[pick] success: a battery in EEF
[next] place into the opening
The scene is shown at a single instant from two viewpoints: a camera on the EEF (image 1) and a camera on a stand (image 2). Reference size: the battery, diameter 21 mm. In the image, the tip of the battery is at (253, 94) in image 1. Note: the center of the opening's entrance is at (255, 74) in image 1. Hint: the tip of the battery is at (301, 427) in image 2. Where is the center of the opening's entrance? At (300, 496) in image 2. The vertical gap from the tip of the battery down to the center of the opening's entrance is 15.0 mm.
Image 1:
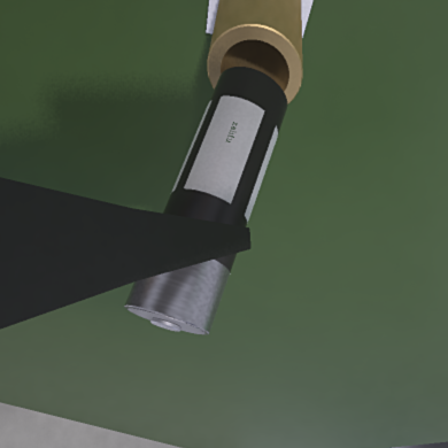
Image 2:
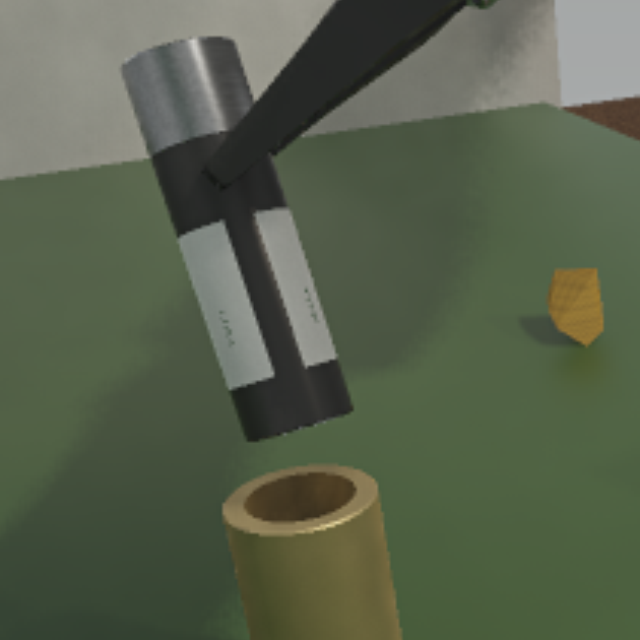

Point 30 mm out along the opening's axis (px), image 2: (273, 351)
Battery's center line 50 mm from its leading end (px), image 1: (195, 248)

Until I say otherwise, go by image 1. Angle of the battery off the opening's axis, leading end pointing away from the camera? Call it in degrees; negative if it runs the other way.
-17

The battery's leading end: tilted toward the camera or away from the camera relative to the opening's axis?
Toward
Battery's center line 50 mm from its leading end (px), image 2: (214, 165)

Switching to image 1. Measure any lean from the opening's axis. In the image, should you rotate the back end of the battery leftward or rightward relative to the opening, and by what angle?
Rightward, 13°
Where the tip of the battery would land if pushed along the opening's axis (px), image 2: (314, 497)
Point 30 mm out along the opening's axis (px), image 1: (249, 137)

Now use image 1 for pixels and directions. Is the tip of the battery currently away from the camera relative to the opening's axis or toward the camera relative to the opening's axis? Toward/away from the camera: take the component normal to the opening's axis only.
Toward

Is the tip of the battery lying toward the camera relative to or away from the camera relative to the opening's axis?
Toward
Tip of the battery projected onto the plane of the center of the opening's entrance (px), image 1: (256, 65)
